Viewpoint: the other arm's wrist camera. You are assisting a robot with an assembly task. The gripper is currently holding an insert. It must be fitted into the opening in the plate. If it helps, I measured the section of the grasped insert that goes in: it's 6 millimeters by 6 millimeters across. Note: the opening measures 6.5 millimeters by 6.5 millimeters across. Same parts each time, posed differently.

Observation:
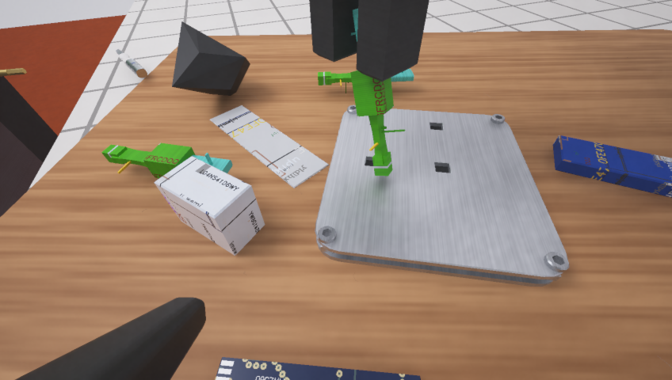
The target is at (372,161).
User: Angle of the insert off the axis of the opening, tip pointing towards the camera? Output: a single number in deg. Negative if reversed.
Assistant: +20
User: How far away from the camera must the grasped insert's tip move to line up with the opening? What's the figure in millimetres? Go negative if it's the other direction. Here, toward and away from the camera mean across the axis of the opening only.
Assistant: +10.5
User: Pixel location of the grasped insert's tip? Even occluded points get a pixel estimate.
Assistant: (383,173)

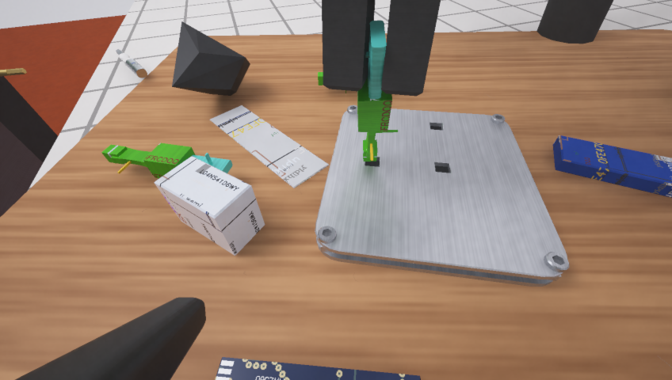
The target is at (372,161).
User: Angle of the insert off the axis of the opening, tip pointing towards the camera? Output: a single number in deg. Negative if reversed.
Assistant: -17
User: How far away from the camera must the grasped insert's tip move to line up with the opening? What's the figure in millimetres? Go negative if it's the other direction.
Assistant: -0.8
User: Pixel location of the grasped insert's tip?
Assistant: (369,156)
